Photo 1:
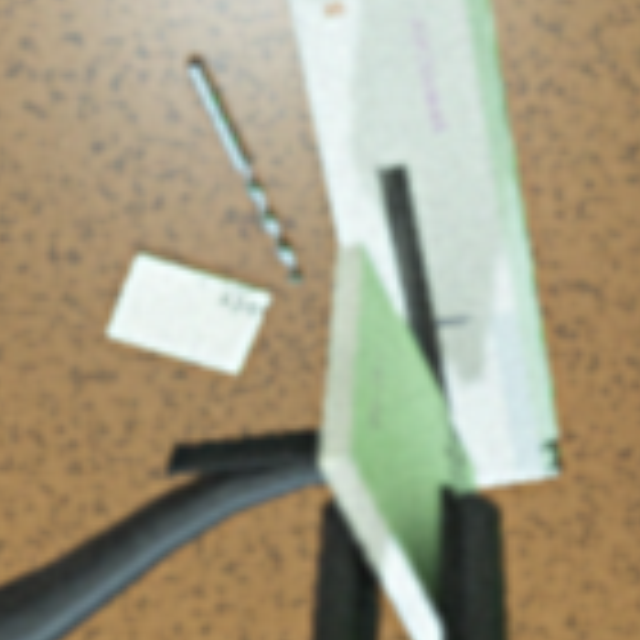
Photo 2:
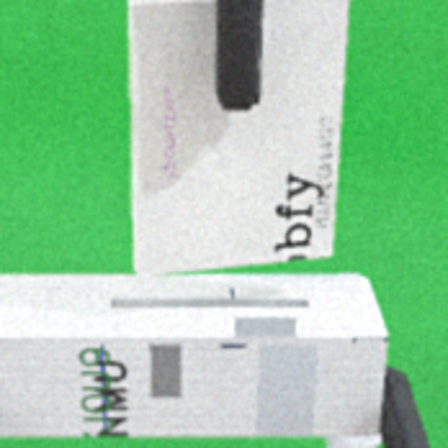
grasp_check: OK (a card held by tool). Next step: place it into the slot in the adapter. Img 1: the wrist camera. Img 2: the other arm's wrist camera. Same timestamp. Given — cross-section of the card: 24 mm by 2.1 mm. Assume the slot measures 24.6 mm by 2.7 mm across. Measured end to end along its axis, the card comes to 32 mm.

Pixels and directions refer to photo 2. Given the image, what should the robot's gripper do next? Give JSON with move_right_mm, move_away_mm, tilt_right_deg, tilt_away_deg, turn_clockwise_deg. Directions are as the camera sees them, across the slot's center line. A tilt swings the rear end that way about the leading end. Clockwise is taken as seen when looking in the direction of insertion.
{"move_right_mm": -2.9, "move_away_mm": 0.8, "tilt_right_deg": 0, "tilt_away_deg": 0, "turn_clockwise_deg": 14}
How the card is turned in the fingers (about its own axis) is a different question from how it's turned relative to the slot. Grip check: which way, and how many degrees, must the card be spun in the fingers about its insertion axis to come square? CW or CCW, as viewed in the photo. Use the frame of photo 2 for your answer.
CW 24°
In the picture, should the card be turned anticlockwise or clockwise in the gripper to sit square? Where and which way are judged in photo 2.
clockwise
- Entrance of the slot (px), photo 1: (416, 295)
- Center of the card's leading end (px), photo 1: (410, 360)
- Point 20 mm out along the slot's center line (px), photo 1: (415, 421)
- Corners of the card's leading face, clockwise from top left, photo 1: (338, 246), (362, 237), (477, 468), (455, 476)
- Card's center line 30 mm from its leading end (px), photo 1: (407, 579)
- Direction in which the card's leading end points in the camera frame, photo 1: [0.01, -0.46, 0.89]
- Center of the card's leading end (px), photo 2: (234, 263)
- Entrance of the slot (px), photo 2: (209, 303)
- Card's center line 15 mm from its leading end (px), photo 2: (236, 145)
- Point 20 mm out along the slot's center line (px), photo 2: (211, 149)
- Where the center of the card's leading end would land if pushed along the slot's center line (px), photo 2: (233, 306)
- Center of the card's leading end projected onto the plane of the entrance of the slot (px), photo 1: (410, 326)
